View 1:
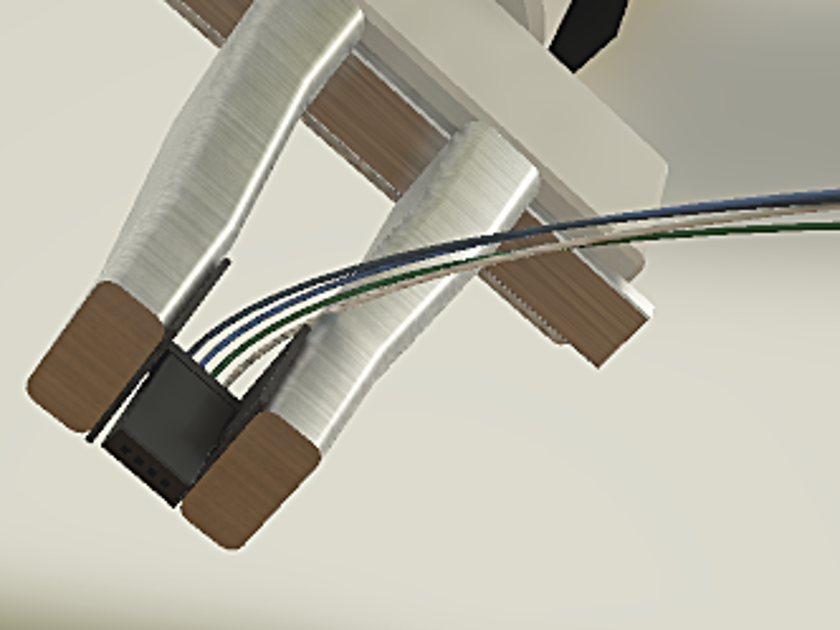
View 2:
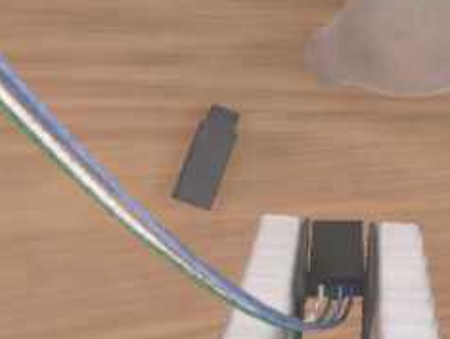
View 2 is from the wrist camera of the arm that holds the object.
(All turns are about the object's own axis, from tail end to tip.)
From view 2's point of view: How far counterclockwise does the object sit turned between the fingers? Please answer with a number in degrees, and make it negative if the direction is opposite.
4
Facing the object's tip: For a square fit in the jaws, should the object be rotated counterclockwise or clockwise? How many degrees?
4° counterclockwise
